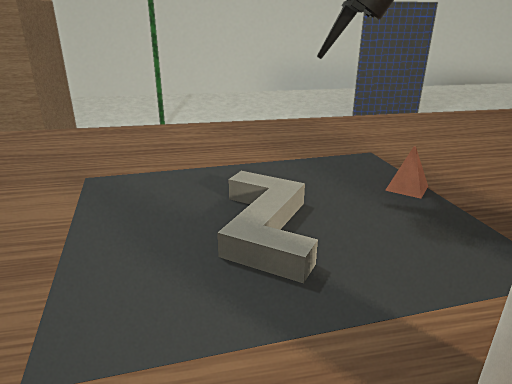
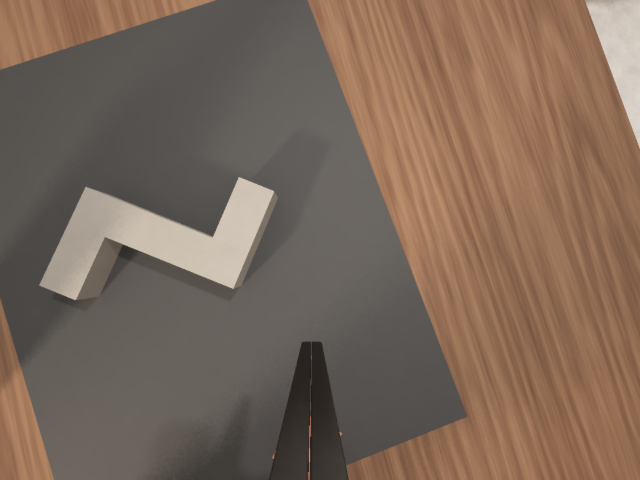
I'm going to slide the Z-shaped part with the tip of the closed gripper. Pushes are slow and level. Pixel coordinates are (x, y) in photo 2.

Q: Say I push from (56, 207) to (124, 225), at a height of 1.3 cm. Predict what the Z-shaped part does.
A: It slides along with almost no turn.
